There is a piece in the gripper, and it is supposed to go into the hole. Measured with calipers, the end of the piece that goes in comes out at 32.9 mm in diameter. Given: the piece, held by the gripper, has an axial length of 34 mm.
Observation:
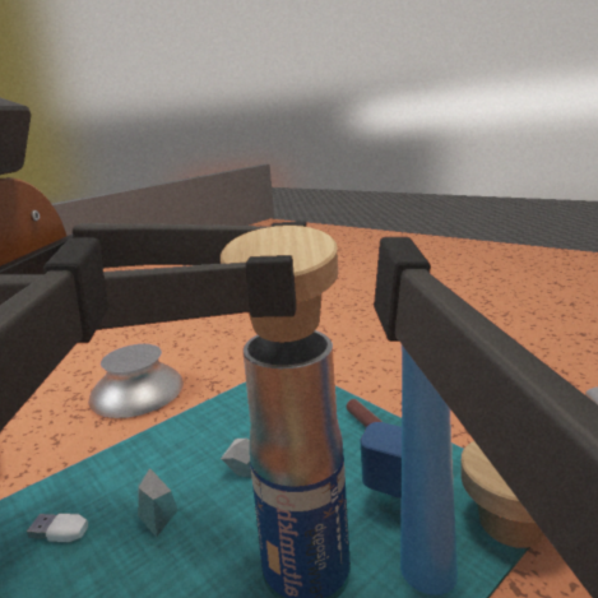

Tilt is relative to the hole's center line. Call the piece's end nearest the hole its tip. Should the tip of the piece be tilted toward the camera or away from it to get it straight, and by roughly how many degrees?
Toward the camera, 10°

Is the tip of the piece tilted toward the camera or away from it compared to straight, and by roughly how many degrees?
Away from the camera, 10°
